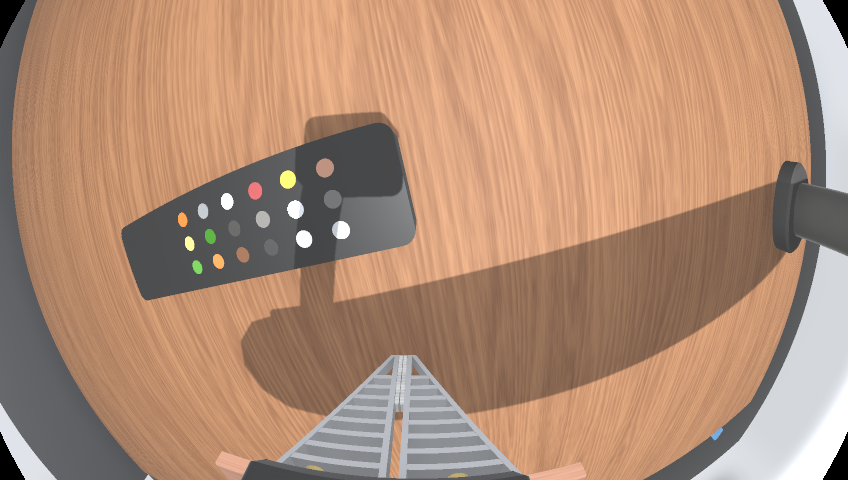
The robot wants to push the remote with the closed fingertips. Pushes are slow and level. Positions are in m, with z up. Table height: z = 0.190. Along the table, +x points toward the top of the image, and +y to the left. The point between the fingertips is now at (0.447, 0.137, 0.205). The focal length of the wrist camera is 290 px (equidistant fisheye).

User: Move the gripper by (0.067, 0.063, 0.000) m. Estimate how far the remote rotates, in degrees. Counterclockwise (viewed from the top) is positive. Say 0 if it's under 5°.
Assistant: 15

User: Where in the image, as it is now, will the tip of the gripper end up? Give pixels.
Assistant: (253, 215)

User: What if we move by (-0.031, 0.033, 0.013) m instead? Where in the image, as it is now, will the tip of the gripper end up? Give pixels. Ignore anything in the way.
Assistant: (338, 418)

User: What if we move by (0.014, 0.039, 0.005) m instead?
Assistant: (315, 337)

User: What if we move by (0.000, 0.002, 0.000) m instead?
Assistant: (399, 359)

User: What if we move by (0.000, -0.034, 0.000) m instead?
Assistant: (477, 358)
